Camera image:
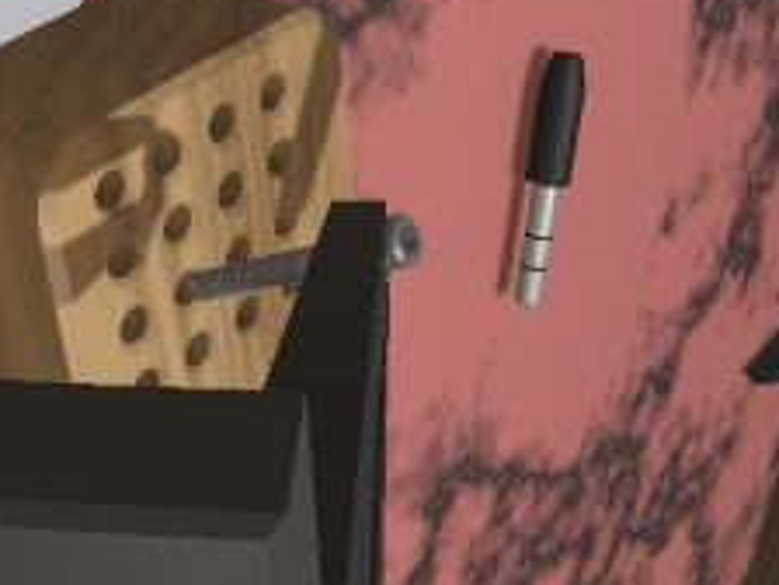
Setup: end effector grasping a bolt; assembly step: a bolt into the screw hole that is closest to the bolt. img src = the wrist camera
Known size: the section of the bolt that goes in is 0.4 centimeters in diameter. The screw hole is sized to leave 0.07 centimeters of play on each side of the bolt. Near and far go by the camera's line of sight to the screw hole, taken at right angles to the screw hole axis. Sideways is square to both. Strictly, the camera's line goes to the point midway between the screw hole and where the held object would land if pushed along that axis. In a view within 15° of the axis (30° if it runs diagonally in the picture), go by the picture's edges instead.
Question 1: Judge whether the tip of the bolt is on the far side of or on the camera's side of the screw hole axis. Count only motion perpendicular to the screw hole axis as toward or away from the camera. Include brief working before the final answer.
Tip at x=200, y=286, screw hole at x=127, y=262
Gap along the axis ≈ 11.8 mm
Pushed straight in, it lands at x=135, y=257
Its miss has a component of 5.9 px away from the camera
Scale that way ≈ 4.99 px/mm
Offset = 5.9 / 4.99 = 1.2 mm
Answer: far side

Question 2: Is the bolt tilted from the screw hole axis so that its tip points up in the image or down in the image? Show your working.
Tip at x=200, y=286
30 mm back along its center line: x=391, y=243
If it were straight, that would be at x=388, y=365
The difference has a component of 113.5 px up in the image
At about 8.61 px/mm, that's 113.5 / 8.61 = 13.2 mm
Its tail end leans asin(13.2 / 30) = 26° that way, so its tip points down in the image
Answer: down
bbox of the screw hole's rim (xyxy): [112, 242, 142, 281]
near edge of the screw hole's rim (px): x=114, y=256
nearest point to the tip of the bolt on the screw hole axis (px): x=191, y=290
